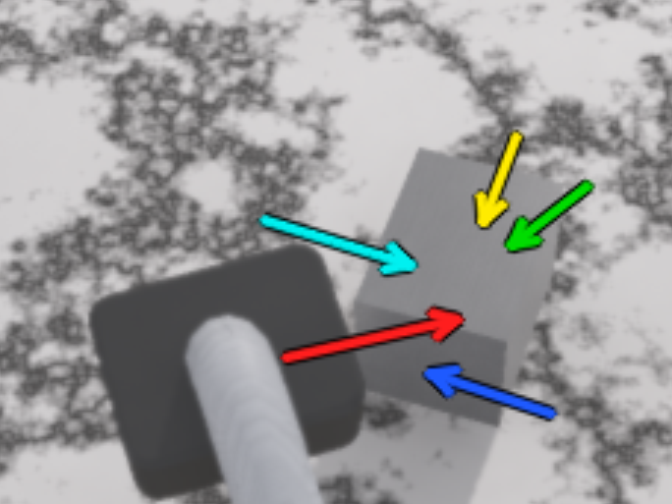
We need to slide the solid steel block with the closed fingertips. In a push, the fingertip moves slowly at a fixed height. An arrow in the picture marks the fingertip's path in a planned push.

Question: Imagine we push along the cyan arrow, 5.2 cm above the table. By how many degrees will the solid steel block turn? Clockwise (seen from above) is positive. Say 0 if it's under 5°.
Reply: -30

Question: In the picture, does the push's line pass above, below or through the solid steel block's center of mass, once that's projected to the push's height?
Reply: Below it

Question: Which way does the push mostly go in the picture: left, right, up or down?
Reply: right

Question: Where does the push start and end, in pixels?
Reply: From (264, 220) to (410, 265)
